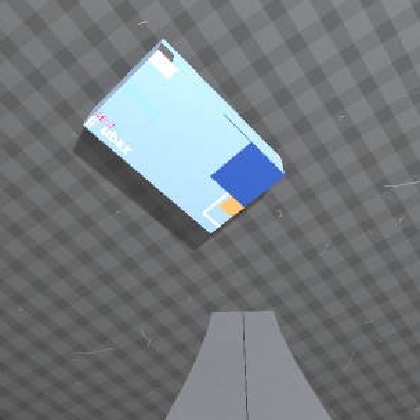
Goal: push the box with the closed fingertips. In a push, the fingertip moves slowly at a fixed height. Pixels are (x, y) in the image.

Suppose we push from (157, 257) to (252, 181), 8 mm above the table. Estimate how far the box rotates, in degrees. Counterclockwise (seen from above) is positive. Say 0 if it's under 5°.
35
